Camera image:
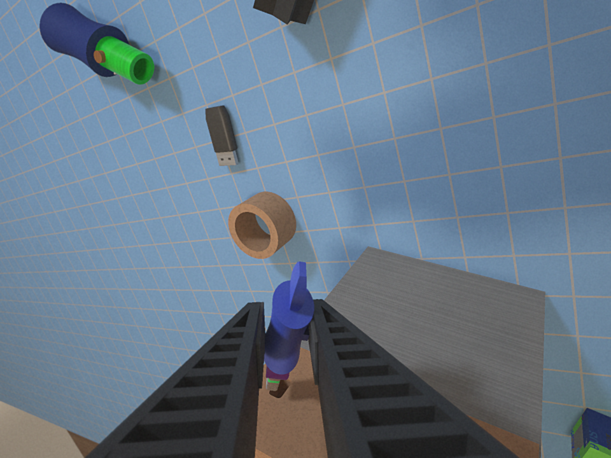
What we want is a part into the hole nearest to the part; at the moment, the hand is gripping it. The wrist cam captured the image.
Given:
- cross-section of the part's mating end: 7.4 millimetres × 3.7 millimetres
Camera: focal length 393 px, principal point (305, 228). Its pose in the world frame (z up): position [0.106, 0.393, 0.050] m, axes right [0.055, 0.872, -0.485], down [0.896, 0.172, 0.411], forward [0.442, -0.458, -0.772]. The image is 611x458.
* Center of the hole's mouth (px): (280, 387)
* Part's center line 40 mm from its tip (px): (297, 288)
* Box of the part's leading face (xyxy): [265, 369, 277, 391]
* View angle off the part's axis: 35.2°
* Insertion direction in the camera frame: [0.00, 0.88, 0.47]
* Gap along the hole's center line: 7.2 mm
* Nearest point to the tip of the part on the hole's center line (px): (279, 371)
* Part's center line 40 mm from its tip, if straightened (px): (265, 275)
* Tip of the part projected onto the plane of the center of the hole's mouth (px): (272, 396)

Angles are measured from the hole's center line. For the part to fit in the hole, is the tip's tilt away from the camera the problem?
Yes

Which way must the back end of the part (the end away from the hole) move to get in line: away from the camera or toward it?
Away from the camera

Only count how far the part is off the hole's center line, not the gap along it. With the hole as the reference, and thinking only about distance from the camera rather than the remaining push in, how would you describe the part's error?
Closer to the camera than the target

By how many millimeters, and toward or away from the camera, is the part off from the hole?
3.3 mm toward the camera.

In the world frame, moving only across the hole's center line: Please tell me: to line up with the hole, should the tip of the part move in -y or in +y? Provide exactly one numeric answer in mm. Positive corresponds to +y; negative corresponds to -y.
+0.3

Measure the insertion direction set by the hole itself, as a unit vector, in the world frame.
[1.00, -0.06, 0.00]

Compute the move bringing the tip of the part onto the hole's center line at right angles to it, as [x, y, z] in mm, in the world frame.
[0.0, 0.3, -4.2]

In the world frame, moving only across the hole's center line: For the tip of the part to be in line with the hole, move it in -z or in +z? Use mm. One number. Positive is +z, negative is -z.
-4.2

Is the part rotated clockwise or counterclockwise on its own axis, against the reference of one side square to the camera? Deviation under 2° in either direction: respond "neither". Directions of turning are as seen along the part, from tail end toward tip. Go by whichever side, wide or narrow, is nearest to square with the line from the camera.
Counterclockwise

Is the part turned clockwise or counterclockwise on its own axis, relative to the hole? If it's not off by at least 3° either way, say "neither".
Counterclockwise

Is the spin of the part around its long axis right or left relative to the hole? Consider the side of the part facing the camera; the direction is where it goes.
Right

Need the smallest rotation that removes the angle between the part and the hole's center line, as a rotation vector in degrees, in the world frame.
[0, 1, 14]
